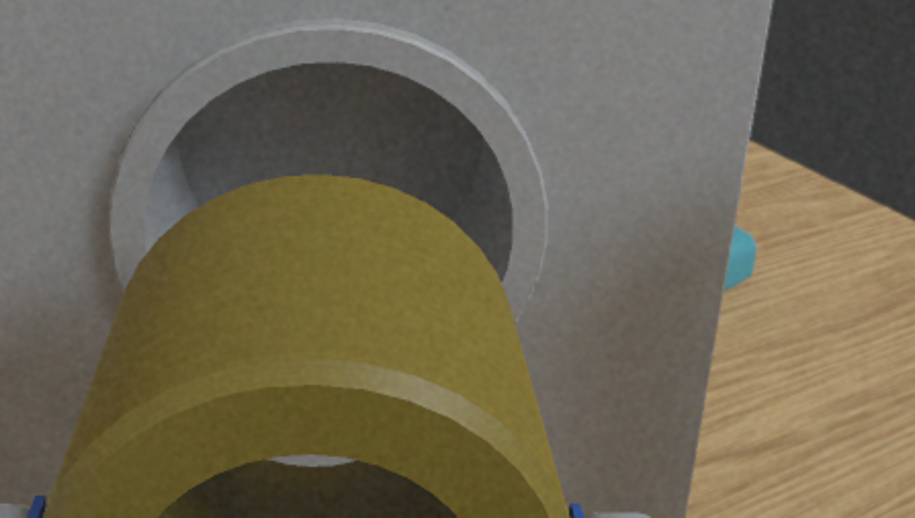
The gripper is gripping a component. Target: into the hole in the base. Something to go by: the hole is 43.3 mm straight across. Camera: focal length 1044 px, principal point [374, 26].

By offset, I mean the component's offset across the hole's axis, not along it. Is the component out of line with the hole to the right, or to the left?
left

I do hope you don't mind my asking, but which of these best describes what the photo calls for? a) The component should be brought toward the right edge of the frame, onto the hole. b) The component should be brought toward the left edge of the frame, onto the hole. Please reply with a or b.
a

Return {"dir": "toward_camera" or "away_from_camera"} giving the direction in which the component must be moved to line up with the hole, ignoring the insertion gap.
{"dir": "toward_camera"}

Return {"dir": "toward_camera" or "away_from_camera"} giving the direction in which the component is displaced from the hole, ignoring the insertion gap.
{"dir": "away_from_camera"}

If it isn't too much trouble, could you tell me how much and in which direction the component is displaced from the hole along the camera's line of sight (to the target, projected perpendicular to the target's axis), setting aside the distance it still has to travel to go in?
2.1 mm away from the camera
